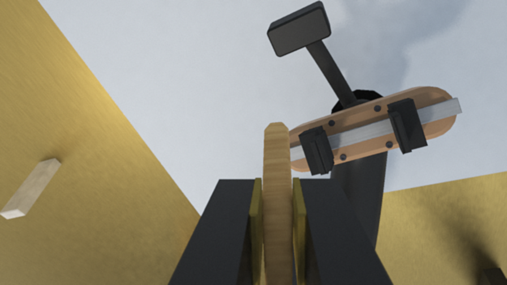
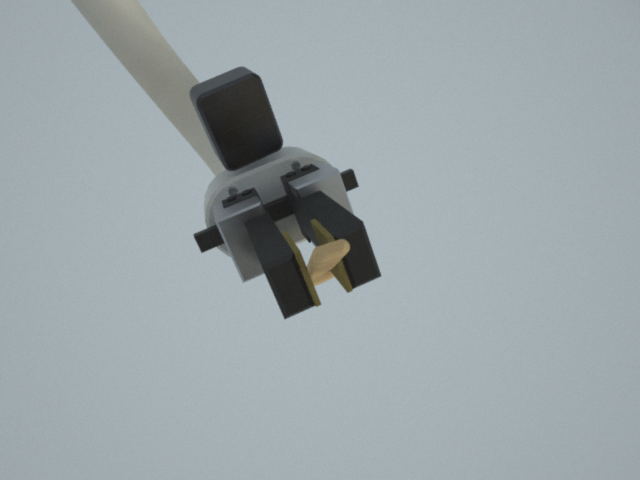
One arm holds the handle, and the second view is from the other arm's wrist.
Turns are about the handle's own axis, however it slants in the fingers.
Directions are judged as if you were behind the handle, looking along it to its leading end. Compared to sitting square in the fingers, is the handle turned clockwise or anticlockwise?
anticlockwise
